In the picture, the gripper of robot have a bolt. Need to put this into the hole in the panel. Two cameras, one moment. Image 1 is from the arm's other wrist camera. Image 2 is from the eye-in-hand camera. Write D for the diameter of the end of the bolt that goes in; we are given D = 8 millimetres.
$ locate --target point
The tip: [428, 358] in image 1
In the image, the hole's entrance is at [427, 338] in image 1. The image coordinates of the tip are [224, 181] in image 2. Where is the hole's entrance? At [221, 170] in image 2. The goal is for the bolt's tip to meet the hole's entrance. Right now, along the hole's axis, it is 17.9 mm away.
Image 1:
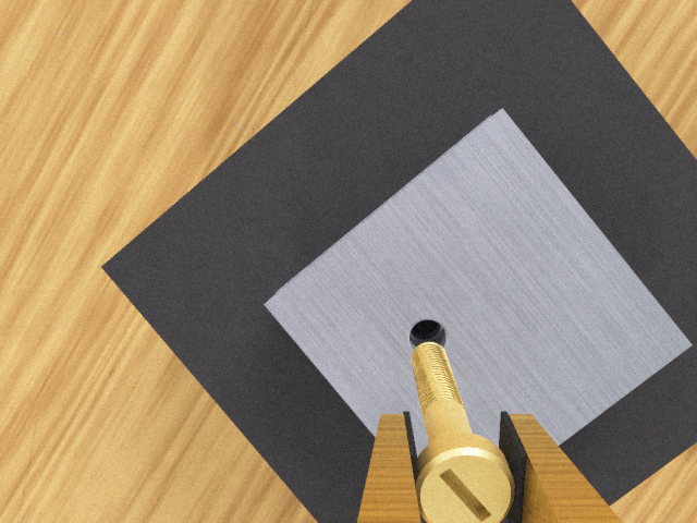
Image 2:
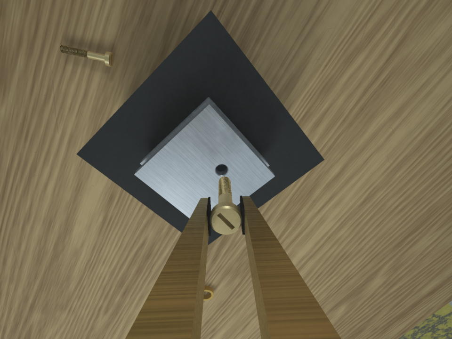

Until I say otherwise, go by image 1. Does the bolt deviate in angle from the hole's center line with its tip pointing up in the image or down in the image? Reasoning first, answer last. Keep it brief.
Tip at [428, 358]
50 mm back along its center line: [463, 486]
If it were straight, that would be at [447, 437]
The difference has a component of 50.9 px down in the image
At about 6.35 px/mm, that's 50.9 / 6.35 = 8.0 mm
Its rear end leans asin(8.0 / 50) = 9° that way, so its tip points up in the image
=> Up
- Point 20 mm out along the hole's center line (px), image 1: [433, 357]
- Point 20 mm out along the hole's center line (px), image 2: [223, 184]
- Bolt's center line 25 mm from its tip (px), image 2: [225, 197]
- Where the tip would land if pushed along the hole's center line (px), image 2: [222, 169]
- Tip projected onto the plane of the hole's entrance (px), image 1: [424, 340]
